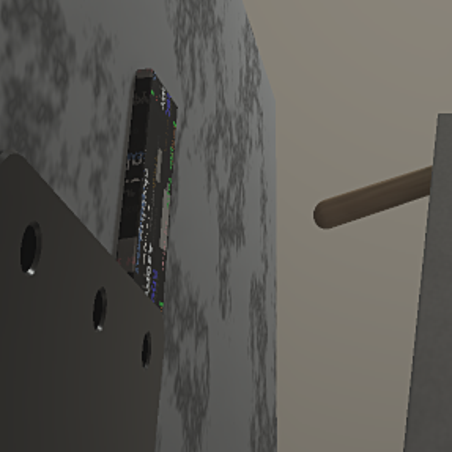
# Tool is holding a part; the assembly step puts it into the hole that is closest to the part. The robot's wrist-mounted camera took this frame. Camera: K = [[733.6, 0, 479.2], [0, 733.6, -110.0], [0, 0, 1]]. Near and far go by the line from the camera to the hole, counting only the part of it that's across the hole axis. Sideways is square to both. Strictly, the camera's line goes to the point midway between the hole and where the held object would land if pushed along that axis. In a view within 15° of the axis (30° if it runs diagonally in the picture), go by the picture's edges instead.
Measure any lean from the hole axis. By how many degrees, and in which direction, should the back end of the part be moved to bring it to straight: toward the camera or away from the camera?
9°, toward the camera
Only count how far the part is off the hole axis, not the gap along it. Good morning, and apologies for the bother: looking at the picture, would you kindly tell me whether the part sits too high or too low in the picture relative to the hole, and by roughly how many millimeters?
Too high, by 8.3 mm
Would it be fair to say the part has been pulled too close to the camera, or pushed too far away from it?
pulled
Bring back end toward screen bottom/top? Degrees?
Toward screen bottom, 10°
